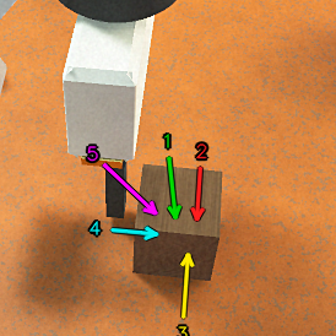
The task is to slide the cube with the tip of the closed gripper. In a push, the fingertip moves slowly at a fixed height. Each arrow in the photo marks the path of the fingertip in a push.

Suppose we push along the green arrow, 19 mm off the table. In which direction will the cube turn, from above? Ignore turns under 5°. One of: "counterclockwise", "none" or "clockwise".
none
